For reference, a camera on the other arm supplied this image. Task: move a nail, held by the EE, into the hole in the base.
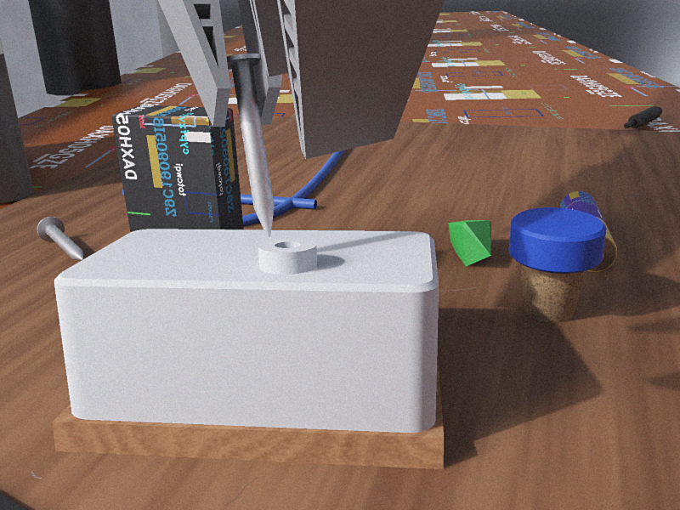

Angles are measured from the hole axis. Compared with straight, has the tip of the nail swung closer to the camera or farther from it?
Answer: closer
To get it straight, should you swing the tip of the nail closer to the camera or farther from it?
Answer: farther
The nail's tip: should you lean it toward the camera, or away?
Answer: away
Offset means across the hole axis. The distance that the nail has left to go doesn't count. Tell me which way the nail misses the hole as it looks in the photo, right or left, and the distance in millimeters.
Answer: Left, 4.3 millimeters
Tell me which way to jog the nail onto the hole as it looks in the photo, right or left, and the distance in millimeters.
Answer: Right, 4.3 millimeters
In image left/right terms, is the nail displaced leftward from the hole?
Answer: Yes
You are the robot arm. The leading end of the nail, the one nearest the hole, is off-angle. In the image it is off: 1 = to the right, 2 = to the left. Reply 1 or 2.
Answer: 1
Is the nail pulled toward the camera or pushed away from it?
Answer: pushed
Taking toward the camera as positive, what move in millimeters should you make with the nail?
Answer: 7.2 mm
